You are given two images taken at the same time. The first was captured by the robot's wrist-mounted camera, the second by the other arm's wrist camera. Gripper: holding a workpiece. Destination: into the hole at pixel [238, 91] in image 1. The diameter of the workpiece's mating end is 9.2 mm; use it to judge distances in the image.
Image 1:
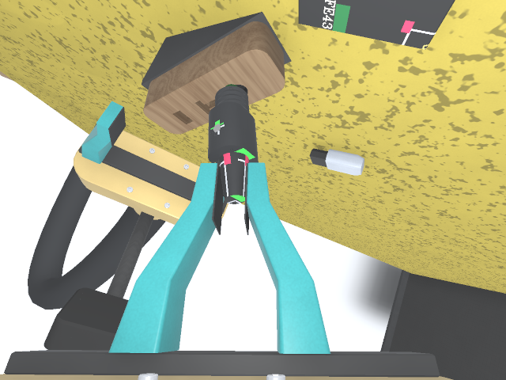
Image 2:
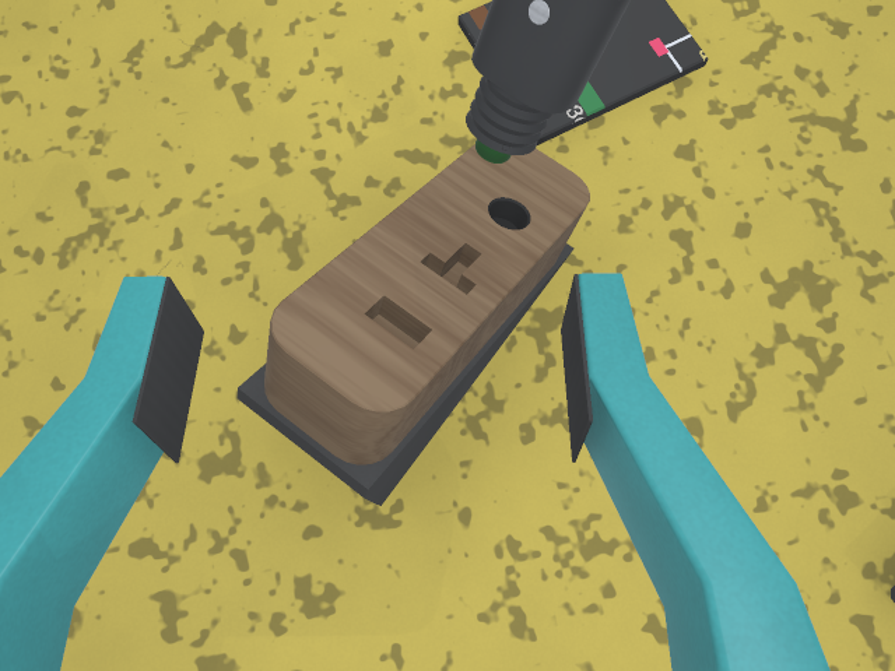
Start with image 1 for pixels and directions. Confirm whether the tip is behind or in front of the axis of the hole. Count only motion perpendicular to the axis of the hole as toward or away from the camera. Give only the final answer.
In front
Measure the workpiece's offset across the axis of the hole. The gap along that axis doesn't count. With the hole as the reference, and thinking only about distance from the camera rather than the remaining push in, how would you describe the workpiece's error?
Closer to the camera than the target
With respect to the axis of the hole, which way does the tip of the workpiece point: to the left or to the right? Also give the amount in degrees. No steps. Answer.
4.3° left
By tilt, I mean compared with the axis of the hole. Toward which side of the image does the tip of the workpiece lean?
Left
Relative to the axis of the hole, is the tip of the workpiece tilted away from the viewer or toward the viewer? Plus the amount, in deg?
1.6° away
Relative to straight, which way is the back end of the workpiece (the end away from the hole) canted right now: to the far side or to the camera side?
Camera side
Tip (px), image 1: x=231, y=89
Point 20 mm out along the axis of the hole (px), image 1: x=237, y=117
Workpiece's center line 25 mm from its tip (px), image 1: x=232, y=125
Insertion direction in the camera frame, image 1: [0.00, -0.89, 0.45]
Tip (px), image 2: x=491, y=152
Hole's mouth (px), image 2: x=509, y=213
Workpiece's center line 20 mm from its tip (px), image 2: x=523, y=80
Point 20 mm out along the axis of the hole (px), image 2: x=537, y=150
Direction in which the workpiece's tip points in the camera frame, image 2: [-0.31, 0.61, 0.73]
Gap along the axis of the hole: 10 mm
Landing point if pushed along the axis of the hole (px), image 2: x=479, y=183
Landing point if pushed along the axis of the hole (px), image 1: x=232, y=76
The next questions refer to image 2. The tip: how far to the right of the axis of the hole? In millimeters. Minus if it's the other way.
-10
